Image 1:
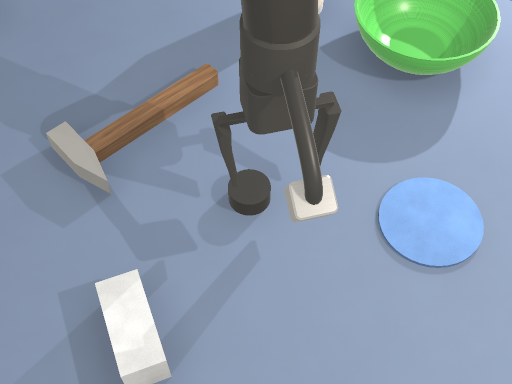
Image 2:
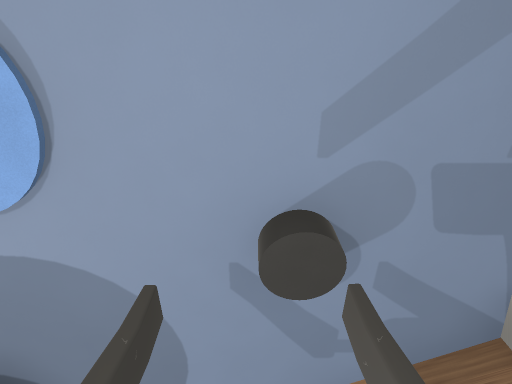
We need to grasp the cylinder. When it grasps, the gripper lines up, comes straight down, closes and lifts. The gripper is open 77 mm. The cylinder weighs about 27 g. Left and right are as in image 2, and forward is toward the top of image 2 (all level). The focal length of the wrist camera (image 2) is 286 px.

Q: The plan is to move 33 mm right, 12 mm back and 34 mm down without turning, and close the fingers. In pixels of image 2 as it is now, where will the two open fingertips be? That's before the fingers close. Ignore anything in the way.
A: (243, 267) and (384, 266)

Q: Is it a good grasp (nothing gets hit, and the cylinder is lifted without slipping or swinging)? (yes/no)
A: yes
